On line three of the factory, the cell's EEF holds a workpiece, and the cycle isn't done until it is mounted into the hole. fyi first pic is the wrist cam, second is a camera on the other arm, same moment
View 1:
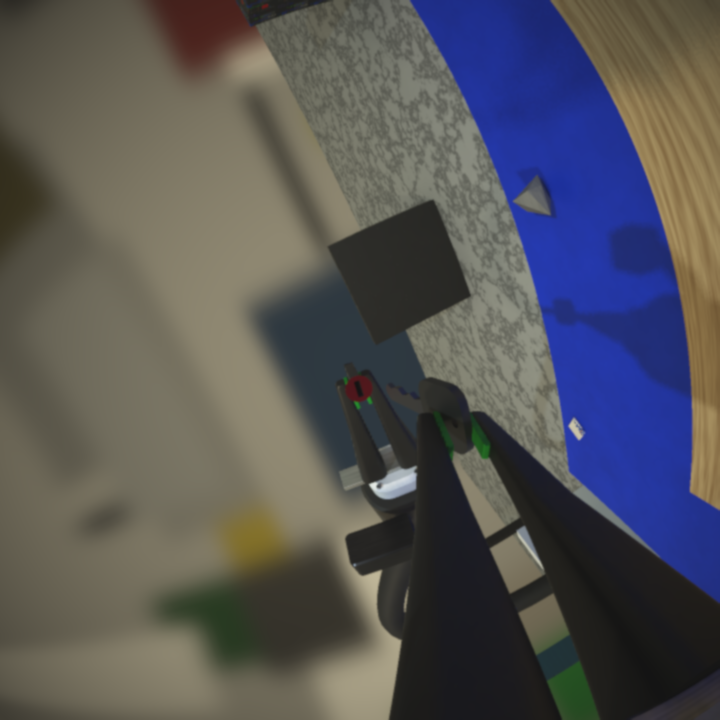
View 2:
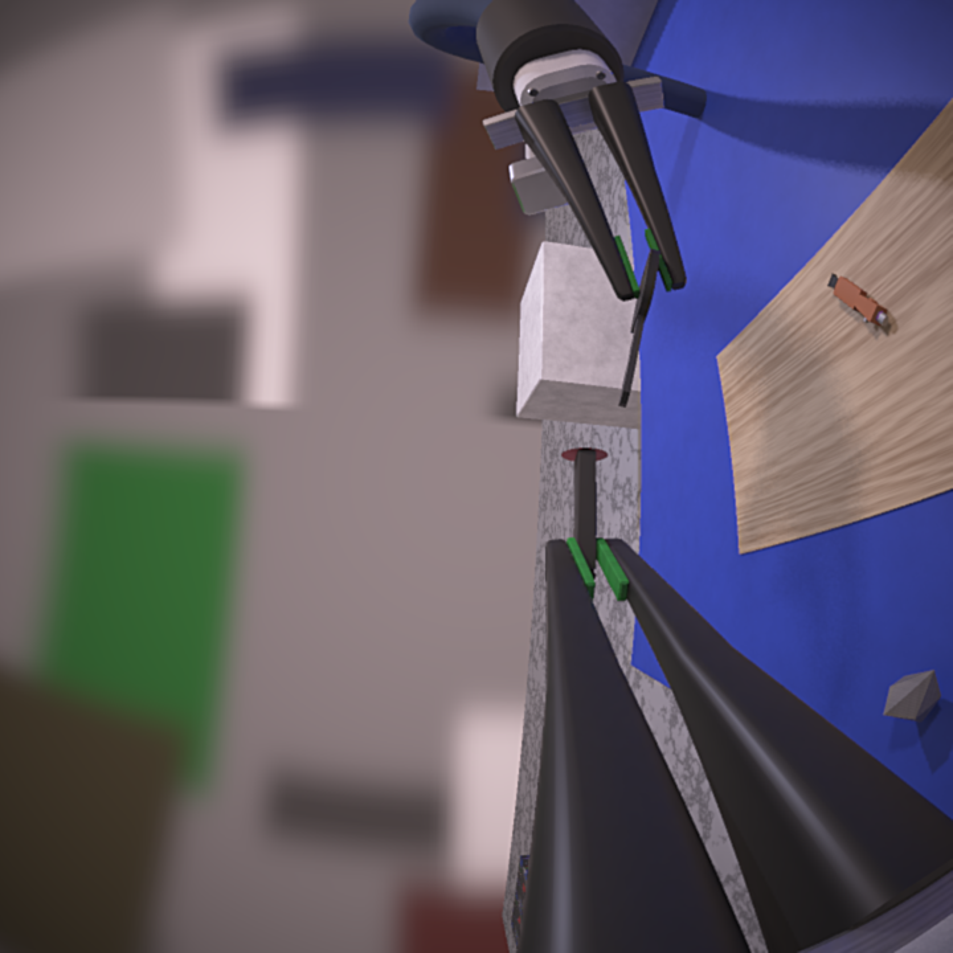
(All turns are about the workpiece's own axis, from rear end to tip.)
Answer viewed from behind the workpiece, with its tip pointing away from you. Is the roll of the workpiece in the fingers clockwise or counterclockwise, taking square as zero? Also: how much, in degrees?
16° counterclockwise
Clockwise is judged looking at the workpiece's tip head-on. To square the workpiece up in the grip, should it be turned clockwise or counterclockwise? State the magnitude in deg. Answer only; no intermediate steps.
16° counterclockwise
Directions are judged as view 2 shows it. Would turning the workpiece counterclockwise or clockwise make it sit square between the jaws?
Counterclockwise
